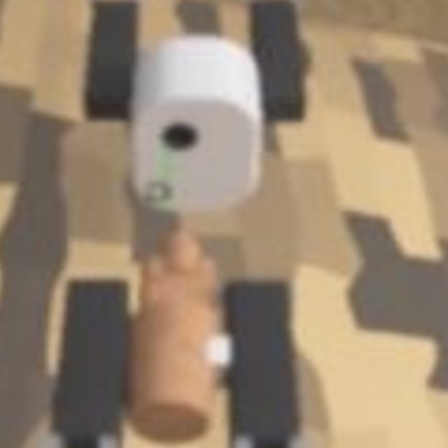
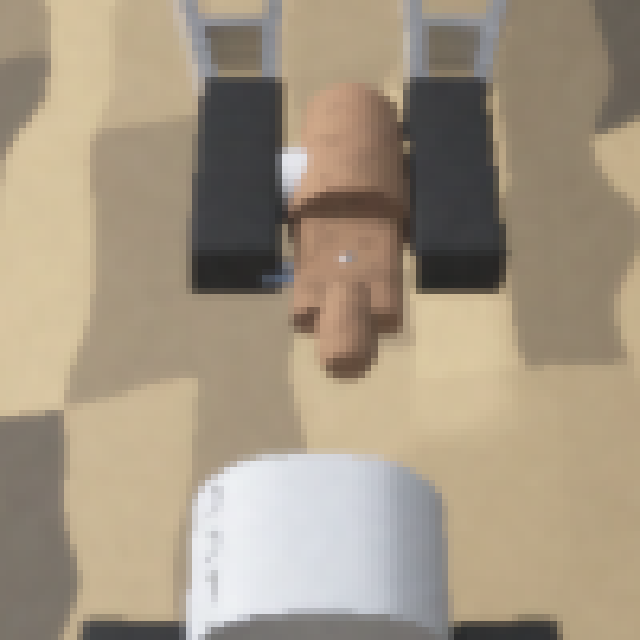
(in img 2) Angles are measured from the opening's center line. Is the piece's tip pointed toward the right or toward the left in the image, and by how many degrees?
Toward the left, 2°
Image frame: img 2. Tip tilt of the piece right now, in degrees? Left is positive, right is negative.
+2°
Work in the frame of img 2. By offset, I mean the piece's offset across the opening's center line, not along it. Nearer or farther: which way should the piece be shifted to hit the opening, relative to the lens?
Nearer
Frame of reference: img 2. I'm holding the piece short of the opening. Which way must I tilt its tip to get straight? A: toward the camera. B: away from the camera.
A
